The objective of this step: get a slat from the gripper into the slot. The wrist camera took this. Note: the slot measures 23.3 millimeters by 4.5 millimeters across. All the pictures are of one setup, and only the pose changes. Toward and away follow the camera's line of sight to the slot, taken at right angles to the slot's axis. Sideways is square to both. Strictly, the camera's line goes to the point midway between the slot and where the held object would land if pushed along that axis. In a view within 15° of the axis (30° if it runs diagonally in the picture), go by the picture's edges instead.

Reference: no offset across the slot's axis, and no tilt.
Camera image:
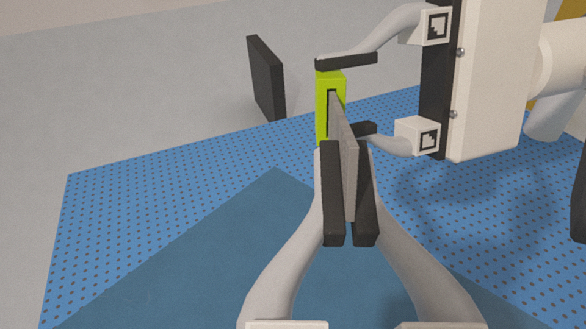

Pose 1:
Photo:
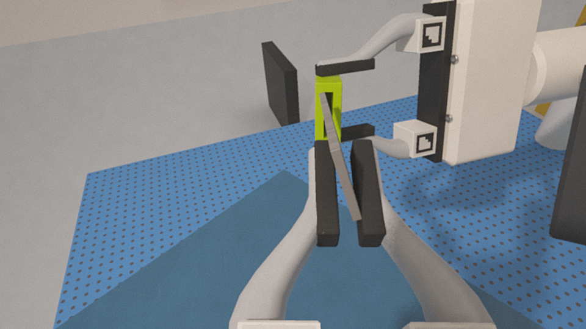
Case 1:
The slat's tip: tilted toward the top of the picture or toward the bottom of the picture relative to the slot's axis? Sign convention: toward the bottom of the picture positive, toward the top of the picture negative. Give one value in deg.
-1
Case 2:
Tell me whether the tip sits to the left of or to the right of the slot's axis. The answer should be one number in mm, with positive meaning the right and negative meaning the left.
-0.2
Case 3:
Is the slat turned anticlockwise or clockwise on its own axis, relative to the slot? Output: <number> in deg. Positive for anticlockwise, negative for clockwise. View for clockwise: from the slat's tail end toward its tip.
18
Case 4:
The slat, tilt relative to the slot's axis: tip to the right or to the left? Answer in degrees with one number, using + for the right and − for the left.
-3
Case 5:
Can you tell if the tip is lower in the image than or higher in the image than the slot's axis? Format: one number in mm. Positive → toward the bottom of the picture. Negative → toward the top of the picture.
-3.4
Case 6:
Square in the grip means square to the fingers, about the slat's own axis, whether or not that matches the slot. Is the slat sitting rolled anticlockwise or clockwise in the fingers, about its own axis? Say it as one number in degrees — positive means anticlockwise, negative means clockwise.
18
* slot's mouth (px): (328, 115)
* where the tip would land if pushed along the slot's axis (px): (328, 108)
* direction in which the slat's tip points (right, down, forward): [0.04, -0.41, 0.91]

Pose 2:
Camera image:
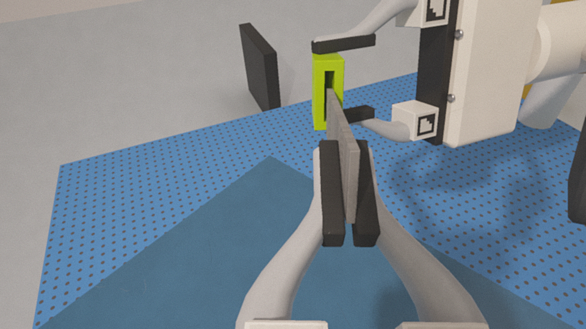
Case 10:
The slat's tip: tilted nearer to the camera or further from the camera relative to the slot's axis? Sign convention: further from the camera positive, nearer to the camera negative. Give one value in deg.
0
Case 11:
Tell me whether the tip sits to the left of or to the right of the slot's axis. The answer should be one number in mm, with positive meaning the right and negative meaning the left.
-2.0
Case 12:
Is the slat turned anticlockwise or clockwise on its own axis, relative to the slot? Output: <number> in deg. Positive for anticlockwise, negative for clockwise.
0
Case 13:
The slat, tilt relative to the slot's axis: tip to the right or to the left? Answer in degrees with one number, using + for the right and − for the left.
0
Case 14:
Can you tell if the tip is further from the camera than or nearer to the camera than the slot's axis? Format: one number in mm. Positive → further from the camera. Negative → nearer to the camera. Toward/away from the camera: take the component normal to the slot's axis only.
5.9
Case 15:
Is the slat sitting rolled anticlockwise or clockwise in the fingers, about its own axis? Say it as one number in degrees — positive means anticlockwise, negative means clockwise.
0
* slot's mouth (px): (329, 97)
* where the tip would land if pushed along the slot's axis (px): (328, 110)
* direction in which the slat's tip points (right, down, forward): [0.02, -0.43, 0.90]

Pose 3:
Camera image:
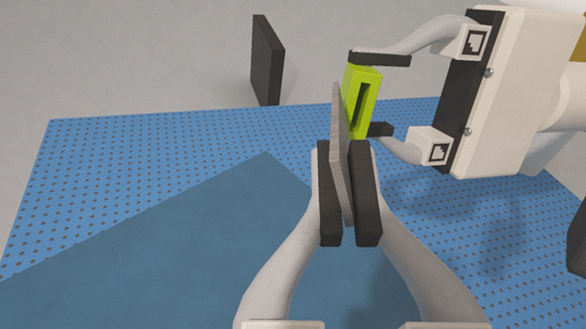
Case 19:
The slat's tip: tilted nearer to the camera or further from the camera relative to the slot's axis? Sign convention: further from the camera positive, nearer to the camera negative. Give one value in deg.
-3
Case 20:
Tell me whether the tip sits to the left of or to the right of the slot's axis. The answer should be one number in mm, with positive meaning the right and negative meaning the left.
-7.1
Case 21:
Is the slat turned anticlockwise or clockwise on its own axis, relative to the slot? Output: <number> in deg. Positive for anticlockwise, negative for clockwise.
25
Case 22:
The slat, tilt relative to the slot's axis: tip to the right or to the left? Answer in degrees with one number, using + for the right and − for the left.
5
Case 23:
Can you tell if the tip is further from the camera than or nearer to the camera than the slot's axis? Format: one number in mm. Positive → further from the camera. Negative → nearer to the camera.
-6.1
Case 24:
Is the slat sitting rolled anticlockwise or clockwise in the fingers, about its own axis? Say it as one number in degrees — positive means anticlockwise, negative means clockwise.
14
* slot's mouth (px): (359, 108)
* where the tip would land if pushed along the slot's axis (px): (339, 102)
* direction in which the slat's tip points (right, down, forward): [0.12, -0.50, 0.86]

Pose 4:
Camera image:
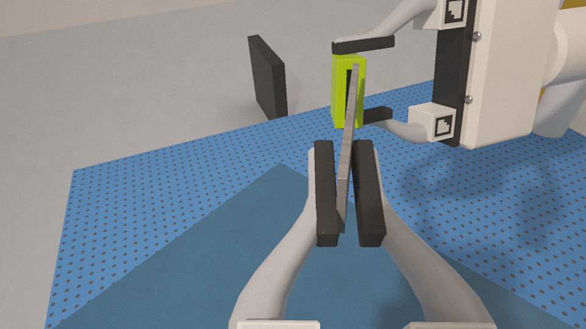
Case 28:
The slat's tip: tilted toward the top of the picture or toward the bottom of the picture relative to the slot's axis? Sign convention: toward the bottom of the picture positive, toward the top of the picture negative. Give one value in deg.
-17
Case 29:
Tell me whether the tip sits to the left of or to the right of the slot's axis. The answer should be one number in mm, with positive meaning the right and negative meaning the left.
0.6
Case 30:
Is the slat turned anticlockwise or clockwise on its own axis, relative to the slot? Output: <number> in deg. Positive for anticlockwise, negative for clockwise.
1
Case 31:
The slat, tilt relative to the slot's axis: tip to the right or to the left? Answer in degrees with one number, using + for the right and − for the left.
9
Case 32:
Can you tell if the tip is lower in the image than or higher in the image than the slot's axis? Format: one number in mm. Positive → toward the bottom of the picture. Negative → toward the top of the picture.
-5.3
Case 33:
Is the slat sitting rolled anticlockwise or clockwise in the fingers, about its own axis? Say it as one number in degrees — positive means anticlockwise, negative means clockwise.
2
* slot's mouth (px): (350, 95)
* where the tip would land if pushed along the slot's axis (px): (352, 83)
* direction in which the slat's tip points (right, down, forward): [0.19, -0.64, 0.74]

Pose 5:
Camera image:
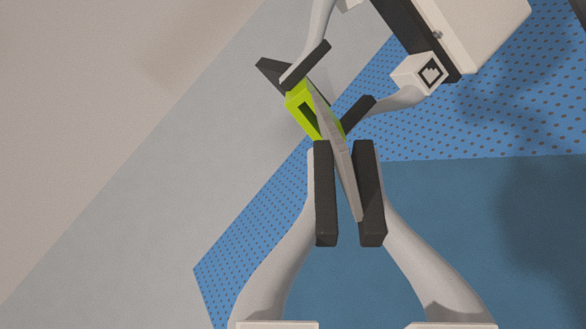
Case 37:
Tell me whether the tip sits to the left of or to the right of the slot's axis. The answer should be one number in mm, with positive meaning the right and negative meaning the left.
1.8
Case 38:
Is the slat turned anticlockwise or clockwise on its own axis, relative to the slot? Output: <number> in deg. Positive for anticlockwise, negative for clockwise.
-23
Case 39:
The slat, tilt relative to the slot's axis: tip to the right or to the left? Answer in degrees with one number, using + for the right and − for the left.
-4
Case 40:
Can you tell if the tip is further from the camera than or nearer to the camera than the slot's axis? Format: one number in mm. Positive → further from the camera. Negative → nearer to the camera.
-5.1
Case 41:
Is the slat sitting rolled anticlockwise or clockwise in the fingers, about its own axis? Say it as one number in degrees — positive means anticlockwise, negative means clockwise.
14
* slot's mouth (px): (316, 123)
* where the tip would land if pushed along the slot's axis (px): (318, 112)
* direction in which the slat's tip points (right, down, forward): [-0.05, -0.42, 0.91]
